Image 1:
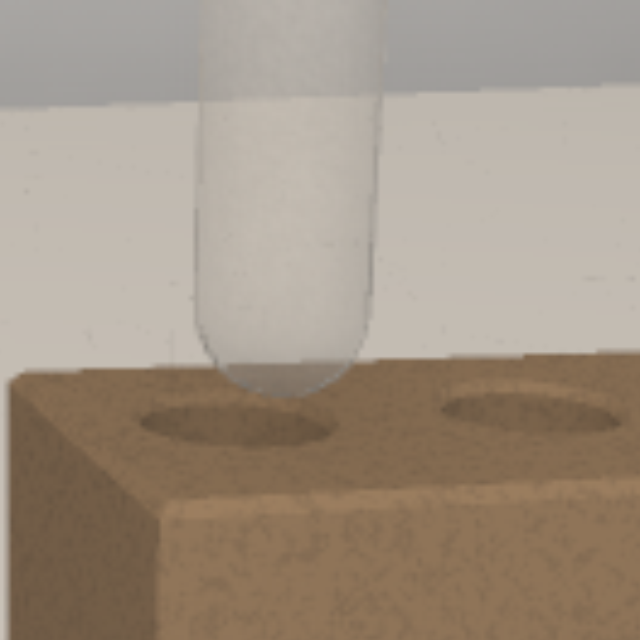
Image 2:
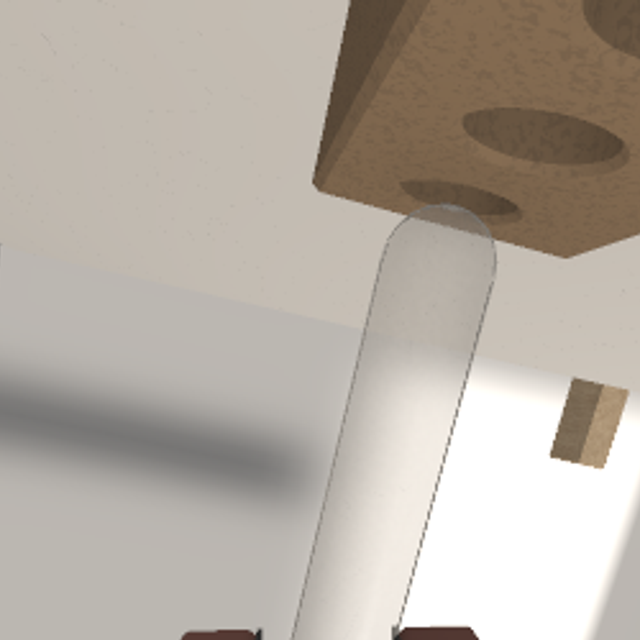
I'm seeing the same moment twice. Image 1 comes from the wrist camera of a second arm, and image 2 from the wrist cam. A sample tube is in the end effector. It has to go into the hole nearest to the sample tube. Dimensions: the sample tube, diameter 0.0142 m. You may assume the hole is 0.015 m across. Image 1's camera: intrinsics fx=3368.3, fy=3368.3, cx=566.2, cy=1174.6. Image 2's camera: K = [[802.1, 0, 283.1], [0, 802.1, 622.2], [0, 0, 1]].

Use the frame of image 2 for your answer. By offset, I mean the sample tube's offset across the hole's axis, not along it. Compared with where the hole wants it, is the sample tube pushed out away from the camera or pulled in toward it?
Pulled in
